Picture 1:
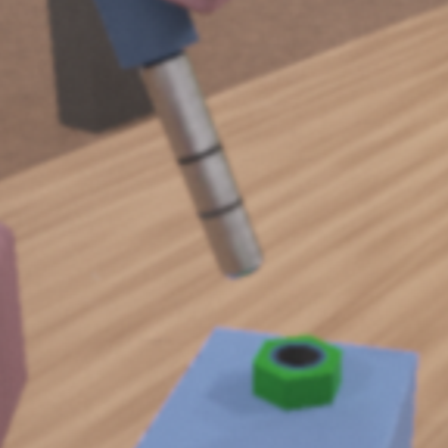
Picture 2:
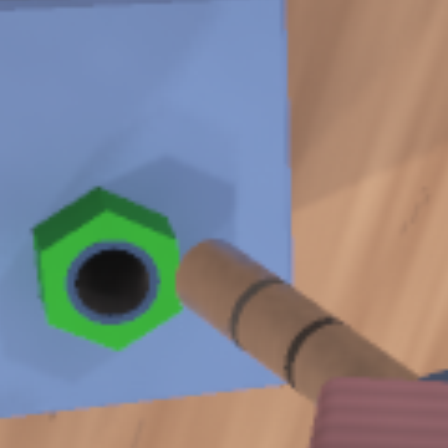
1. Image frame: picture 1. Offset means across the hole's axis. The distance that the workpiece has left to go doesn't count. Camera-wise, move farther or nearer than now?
Farther
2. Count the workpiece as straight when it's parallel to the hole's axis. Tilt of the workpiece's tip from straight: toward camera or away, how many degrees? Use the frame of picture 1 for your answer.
Toward, 8.3°
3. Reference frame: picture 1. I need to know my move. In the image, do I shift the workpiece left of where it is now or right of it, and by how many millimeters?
Right of it, 7 mm
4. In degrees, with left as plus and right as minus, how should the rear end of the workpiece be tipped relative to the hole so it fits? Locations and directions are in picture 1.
-19.7°
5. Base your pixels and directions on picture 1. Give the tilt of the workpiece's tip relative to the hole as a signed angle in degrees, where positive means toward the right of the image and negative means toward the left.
+19.7°
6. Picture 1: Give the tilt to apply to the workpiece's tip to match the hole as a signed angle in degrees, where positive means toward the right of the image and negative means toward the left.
-19.7°
